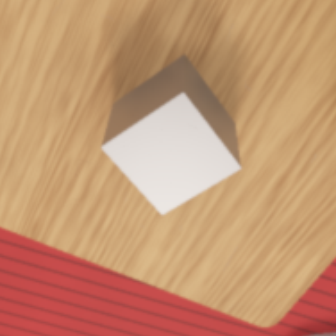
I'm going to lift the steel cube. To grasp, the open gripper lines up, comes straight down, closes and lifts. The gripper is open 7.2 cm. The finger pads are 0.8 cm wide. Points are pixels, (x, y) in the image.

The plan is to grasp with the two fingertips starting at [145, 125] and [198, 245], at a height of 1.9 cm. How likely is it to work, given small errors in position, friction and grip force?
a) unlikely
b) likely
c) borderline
a
